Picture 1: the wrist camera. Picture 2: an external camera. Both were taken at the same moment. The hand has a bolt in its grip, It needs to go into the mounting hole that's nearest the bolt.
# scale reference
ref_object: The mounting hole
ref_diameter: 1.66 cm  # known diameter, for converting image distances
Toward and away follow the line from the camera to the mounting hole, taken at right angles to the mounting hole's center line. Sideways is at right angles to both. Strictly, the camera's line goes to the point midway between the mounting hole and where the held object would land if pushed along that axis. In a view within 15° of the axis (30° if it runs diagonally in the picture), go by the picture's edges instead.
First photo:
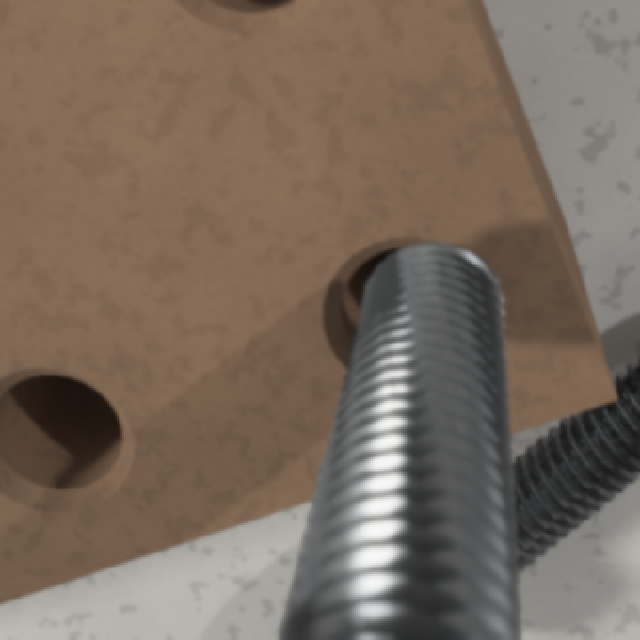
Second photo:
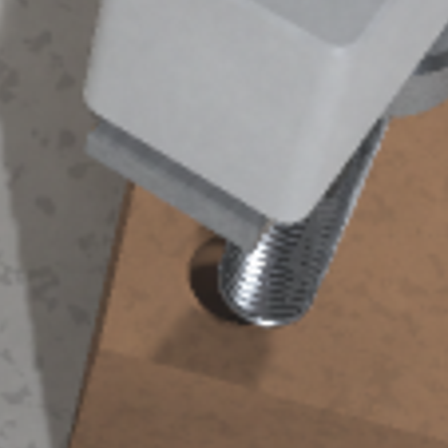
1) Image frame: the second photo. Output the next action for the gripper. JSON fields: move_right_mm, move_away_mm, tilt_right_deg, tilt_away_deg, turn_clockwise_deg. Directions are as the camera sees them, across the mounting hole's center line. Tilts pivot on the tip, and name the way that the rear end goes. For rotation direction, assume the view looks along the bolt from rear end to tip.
{"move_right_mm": -4.2, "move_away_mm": 4.3, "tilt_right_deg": 0, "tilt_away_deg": -1, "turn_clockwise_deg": 0}
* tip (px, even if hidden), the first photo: (433, 304)
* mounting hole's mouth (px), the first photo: (408, 317)
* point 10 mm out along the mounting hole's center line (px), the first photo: (404, 358)
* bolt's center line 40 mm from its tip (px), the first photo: (410, 539)
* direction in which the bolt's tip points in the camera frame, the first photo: [0.03, -0.28, 0.96]
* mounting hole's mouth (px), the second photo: (240, 273)
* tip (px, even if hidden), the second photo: (265, 284)
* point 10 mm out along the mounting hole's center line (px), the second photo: (251, 244)
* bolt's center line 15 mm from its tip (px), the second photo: (283, 239)
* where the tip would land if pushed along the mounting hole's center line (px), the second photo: (258, 304)
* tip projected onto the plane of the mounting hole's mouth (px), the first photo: (434, 278)
